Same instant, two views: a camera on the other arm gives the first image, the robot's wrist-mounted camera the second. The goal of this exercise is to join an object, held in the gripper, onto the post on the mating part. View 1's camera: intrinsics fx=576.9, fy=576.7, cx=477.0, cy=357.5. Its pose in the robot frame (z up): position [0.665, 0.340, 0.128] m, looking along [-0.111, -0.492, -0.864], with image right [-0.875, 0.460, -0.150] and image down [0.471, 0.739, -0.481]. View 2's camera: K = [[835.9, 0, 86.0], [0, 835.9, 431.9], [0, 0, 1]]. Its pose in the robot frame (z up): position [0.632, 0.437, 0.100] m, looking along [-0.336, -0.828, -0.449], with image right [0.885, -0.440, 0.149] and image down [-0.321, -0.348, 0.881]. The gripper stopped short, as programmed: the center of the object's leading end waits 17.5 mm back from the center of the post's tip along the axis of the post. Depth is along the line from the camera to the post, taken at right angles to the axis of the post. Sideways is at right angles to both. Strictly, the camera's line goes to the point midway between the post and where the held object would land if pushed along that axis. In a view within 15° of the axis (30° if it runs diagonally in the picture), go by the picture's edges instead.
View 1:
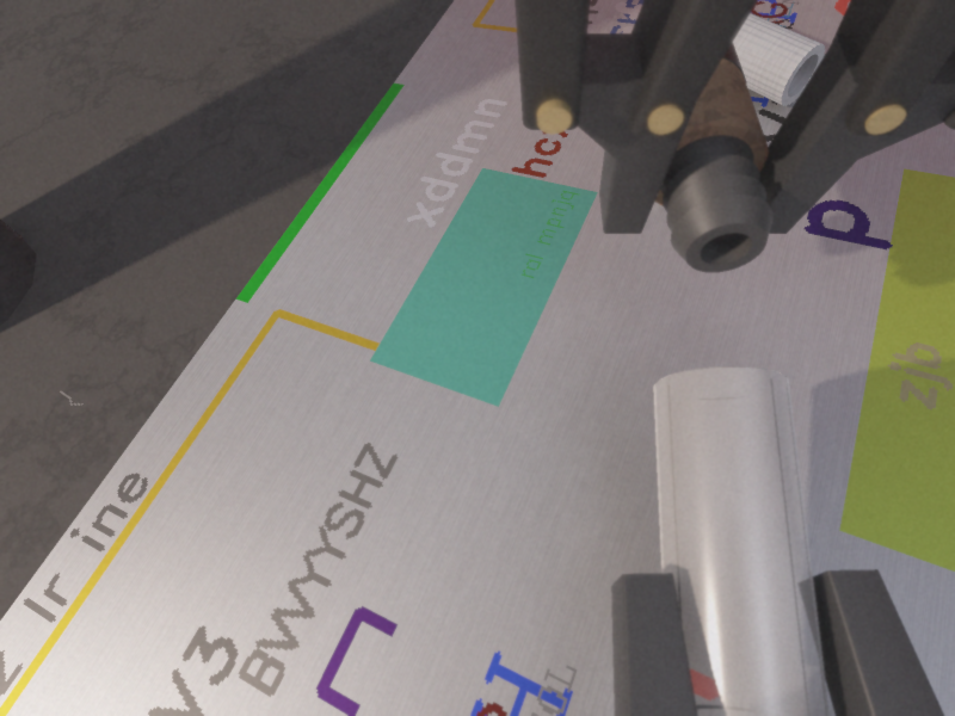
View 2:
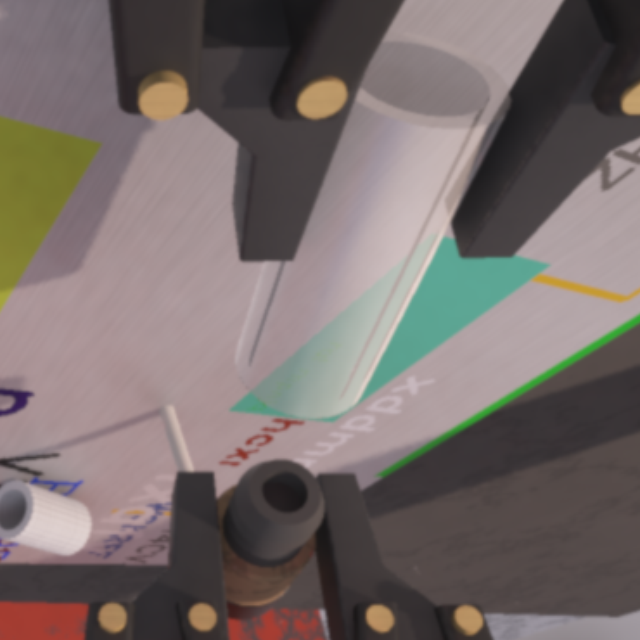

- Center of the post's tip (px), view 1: (725,249)
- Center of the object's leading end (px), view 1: (718,384)
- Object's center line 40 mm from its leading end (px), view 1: (739,646)
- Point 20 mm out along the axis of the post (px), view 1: (754,357)
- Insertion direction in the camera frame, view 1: [0.00, -0.87, 0.48]
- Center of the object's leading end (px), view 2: (299,369)
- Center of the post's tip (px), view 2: (285,491)
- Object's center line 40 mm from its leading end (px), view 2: (387,152)
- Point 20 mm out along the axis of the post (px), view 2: (315,439)
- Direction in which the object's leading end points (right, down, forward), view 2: [-0.08, 0.61, 0.79]
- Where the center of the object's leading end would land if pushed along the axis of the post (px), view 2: (274,420)
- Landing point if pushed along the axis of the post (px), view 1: (698,298)
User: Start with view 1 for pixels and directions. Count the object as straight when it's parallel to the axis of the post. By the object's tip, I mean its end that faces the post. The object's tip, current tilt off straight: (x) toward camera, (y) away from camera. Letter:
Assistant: x
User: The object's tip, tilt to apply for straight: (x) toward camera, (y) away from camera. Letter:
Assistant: y
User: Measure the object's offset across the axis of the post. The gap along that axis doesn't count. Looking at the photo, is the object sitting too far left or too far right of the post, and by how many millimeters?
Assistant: Too far left, 6.0 mm
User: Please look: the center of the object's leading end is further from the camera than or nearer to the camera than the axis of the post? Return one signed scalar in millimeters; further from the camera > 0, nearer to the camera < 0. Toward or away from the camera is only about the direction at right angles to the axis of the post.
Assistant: +12.6
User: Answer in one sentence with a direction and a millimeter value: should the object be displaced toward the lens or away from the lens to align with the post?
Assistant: It should be displaced 12.6 mm toward the lens.
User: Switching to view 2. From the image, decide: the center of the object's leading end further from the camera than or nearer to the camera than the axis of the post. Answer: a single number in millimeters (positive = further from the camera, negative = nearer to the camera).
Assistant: +11.9
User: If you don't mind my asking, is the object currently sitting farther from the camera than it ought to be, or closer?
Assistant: farther
